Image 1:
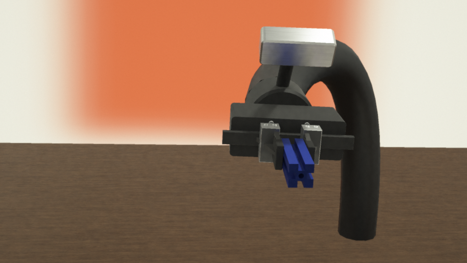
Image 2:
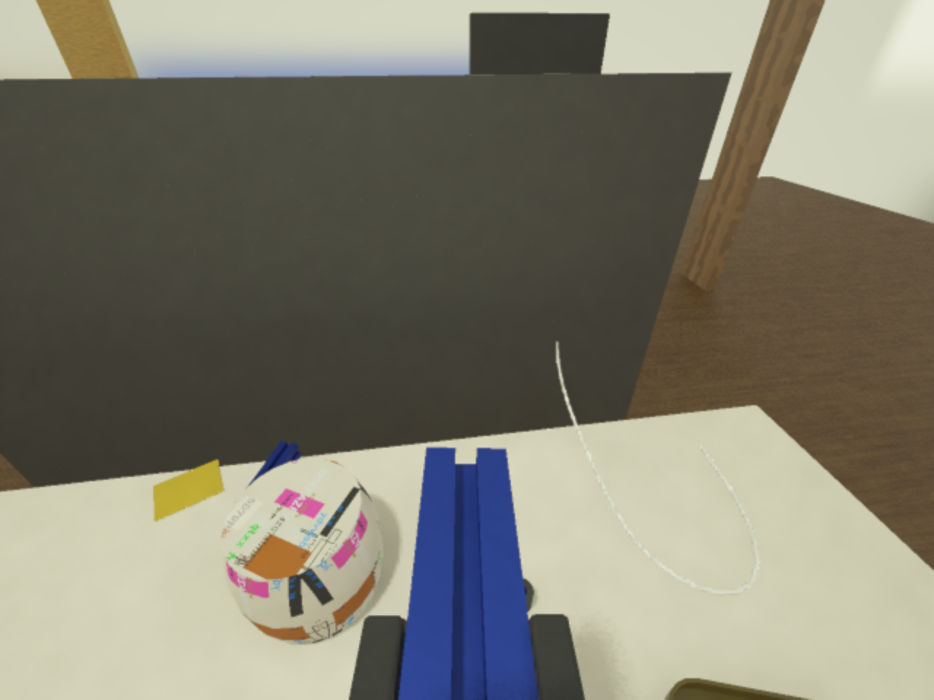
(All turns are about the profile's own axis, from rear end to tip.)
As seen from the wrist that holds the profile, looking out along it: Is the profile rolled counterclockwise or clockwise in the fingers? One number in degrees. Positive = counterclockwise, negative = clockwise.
-2
